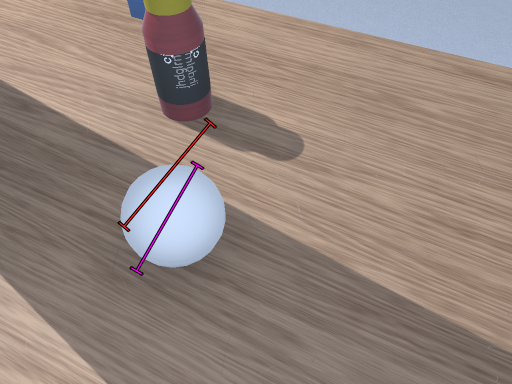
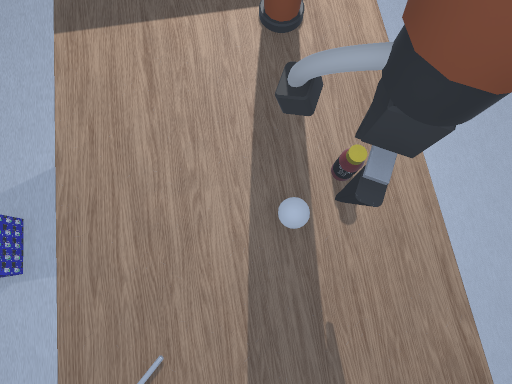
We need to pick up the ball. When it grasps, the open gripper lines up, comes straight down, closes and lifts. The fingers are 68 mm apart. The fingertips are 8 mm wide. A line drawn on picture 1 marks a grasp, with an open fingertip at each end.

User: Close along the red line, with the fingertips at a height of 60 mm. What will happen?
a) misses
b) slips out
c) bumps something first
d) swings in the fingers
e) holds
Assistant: a
